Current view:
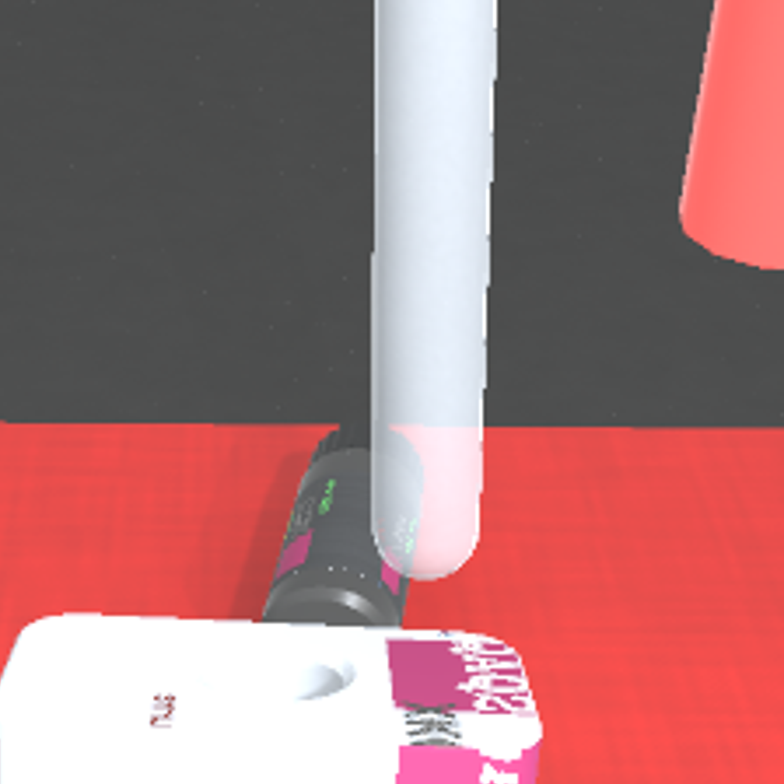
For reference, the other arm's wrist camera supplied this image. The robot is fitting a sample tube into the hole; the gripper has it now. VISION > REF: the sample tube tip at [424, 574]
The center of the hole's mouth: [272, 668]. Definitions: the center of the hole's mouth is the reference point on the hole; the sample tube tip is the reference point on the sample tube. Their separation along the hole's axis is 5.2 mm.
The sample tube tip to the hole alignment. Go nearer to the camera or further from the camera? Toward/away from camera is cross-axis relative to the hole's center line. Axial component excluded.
Nearer
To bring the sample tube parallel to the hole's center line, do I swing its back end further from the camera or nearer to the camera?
Further
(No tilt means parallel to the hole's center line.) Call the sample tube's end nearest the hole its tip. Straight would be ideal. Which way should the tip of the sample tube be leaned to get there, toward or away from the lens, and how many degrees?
Toward the lens, 5°
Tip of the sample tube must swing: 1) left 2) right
1
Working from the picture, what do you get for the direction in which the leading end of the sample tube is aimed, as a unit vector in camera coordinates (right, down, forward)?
[0.03, 0.88, 0.47]
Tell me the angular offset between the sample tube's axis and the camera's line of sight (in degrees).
66
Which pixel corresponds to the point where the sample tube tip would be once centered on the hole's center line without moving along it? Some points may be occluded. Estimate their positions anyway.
[275, 604]
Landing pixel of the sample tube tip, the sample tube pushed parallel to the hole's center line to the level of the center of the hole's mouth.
[419, 635]
